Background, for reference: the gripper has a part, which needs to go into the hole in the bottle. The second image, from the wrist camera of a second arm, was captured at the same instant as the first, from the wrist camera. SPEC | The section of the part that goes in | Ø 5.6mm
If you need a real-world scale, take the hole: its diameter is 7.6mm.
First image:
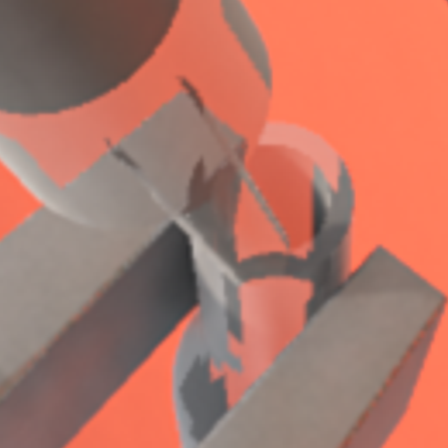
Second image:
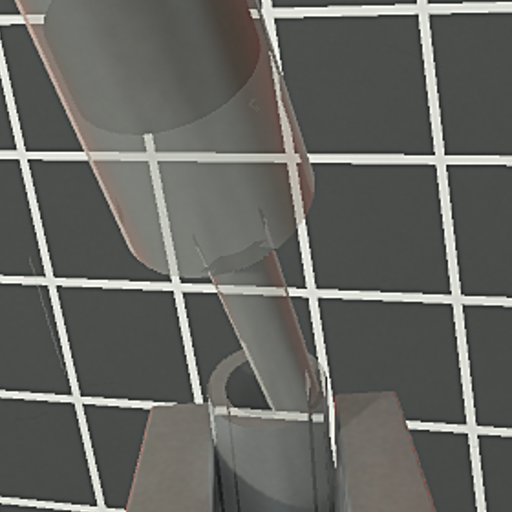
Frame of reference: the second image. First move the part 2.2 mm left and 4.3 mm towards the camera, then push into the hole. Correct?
Not yet. That move goes the wrong way. Tilt the part's back end 11 degrees right and 9 degrees away from the camera, pivoting on its tip. Shift the part 2.2 mm left and 4.3 mm away from the camera. Then guide it straight in.
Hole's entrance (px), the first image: x=270, y=198
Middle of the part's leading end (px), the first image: x=254, y=252
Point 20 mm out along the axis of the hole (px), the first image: x=266, y=66
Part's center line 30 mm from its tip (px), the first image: x=100, y=51
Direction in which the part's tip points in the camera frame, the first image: [0.25, 0.38, 0.89]
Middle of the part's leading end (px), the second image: x=293, y=393
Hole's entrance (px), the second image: x=267, y=384
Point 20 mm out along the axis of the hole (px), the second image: x=252, y=202
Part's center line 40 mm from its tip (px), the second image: x=155, y=38
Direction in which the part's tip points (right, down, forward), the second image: [0.21, 0.77, 0.60]
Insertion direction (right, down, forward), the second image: [0.04, 0.88, 0.48]
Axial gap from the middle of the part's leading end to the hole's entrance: 2.8 mm
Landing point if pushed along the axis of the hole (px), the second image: x=294, y=417
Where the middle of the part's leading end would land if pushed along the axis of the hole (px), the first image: x=255, y=267

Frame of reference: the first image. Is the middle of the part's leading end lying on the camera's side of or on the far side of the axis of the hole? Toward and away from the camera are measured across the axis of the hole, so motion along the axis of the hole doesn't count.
Camera's side

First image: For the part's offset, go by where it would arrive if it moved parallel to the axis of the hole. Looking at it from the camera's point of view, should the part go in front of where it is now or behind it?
behind
